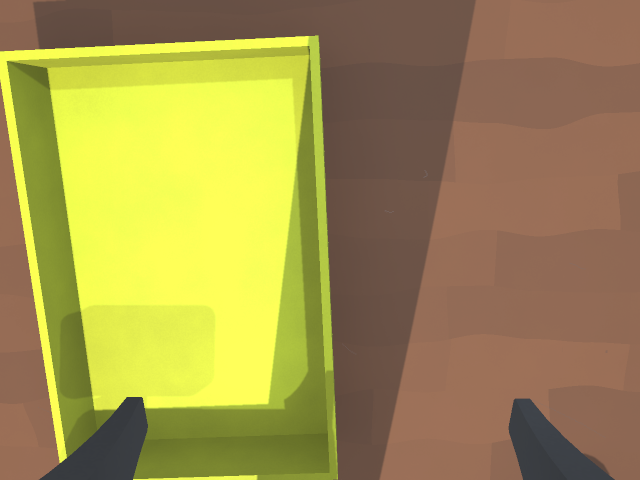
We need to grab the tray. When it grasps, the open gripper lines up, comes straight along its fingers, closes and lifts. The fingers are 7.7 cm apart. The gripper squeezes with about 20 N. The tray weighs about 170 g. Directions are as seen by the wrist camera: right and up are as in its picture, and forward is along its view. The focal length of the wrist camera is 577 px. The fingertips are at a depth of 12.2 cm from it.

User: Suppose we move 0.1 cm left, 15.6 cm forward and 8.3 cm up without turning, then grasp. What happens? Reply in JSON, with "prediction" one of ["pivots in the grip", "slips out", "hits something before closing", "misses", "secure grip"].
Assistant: {"prediction": "secure grip"}

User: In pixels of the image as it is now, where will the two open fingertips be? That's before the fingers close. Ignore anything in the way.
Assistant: (241, 143) and (401, 143)

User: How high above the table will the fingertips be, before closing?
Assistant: 1.9 cm
